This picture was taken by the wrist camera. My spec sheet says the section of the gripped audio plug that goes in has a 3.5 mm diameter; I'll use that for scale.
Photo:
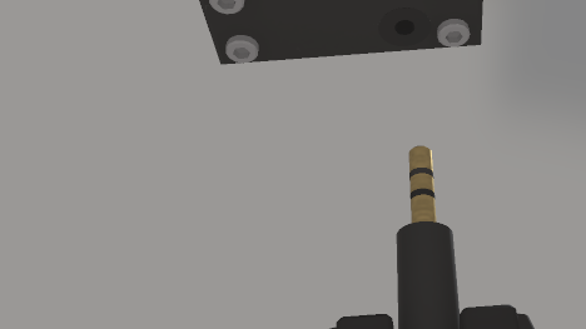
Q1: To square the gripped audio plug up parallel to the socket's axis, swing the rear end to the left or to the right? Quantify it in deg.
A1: 2° right

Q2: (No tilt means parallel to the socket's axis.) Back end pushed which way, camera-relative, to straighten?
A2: Toward the camera.

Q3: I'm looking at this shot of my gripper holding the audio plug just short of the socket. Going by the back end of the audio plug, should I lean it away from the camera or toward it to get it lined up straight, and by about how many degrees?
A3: Toward the camera, 2°

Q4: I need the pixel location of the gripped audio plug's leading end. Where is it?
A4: (420, 150)

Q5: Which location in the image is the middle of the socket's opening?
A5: (404, 27)

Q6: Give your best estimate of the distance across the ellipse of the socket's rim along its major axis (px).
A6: 20

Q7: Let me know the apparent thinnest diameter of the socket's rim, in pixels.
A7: 15

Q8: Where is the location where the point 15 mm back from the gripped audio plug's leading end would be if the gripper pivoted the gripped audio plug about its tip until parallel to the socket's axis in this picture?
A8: (428, 240)

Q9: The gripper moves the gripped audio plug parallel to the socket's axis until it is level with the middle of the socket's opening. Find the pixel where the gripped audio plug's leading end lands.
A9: (408, 26)
